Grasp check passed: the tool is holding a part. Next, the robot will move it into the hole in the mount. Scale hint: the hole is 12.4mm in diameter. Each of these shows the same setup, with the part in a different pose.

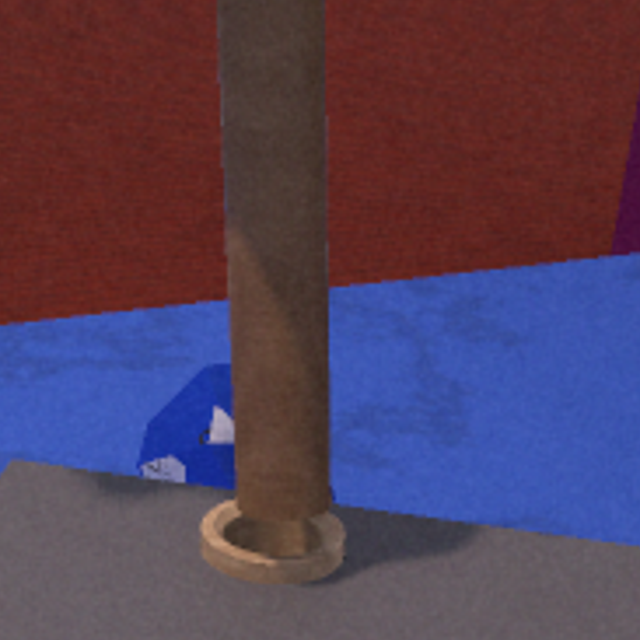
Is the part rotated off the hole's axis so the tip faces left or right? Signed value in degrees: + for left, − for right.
-6
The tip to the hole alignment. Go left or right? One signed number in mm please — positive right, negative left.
-1
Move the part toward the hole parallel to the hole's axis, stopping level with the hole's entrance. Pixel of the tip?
[281, 545]

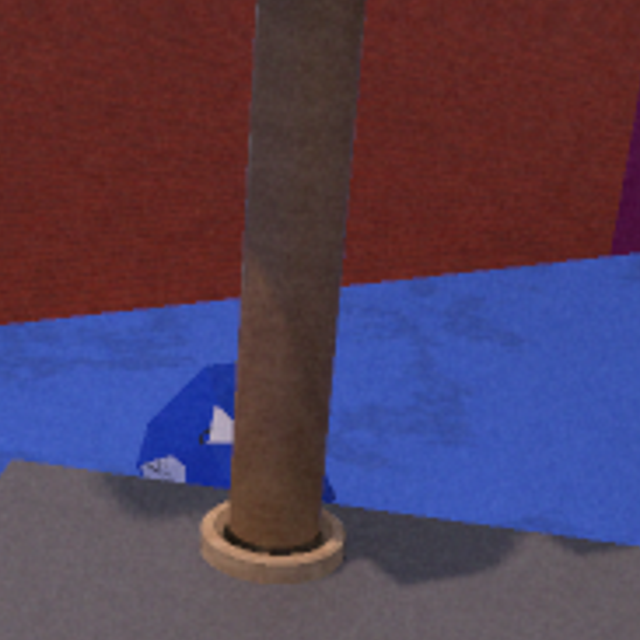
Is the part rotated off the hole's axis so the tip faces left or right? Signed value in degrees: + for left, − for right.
0
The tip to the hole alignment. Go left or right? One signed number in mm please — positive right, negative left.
0
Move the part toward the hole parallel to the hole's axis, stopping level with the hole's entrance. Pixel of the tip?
[273, 526]

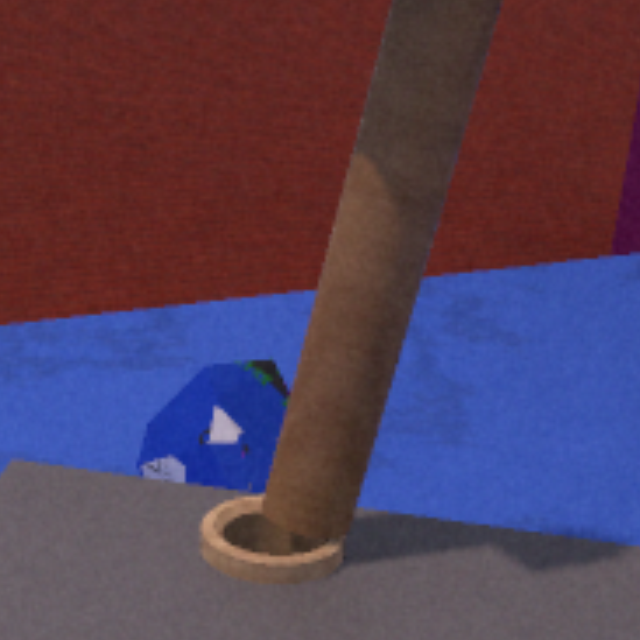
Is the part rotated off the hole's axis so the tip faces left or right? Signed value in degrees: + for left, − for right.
10
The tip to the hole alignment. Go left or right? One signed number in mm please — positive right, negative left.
-4
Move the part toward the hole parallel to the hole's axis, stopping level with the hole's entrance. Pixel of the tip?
[304, 526]

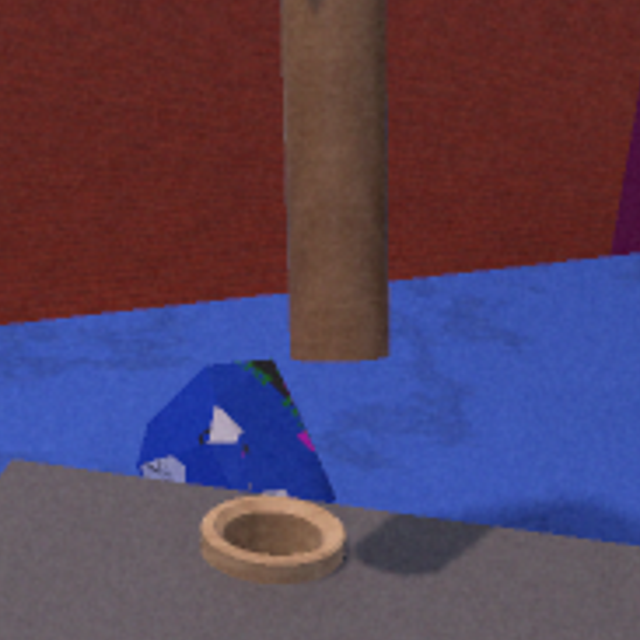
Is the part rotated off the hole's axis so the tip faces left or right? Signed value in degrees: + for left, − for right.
-6
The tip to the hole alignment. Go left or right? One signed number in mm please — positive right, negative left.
-6
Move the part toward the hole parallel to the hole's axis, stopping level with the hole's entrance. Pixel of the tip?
[322, 544]

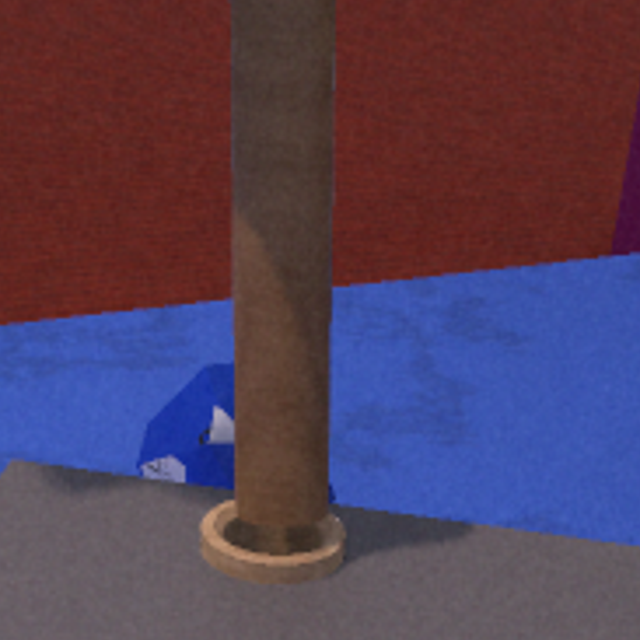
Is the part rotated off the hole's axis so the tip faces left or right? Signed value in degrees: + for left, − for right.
-4
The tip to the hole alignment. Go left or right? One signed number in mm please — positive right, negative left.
-1
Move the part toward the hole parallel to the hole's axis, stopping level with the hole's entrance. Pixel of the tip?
[280, 534]

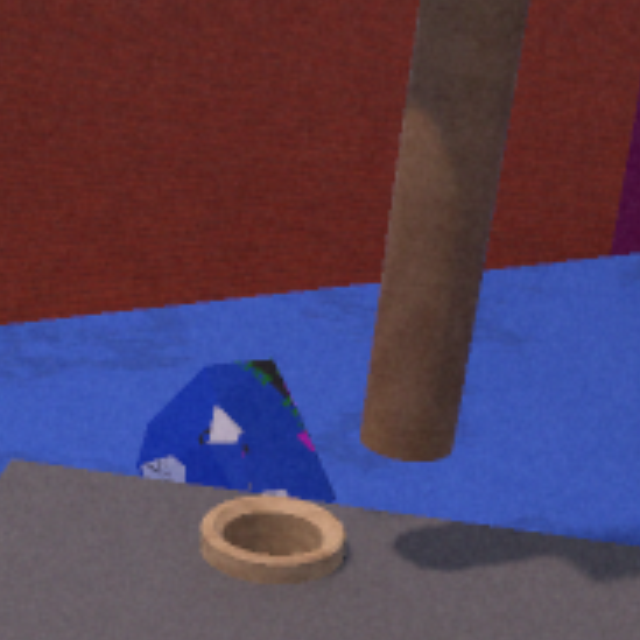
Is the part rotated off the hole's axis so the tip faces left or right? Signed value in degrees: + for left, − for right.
2
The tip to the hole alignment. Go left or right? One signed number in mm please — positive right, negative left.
-15
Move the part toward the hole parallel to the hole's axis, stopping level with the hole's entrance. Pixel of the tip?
[395, 533]

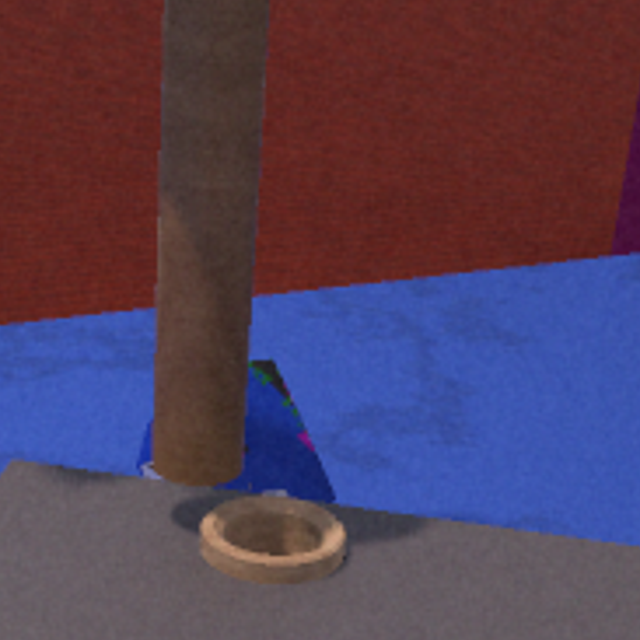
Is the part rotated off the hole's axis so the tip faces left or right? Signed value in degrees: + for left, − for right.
0
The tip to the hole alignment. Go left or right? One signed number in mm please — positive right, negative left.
10
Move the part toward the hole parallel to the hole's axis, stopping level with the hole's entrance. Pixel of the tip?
[195, 497]

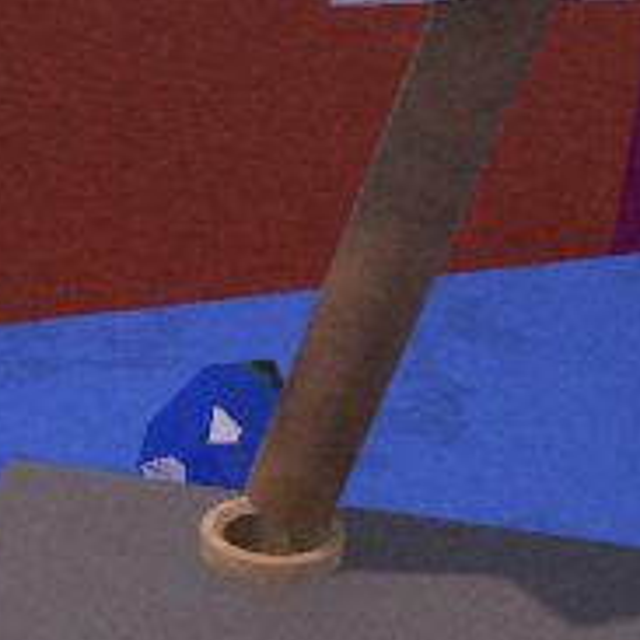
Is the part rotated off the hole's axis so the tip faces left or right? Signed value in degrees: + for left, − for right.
16
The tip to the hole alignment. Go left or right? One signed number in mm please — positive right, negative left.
-2
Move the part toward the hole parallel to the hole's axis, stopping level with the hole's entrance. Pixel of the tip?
[286, 529]
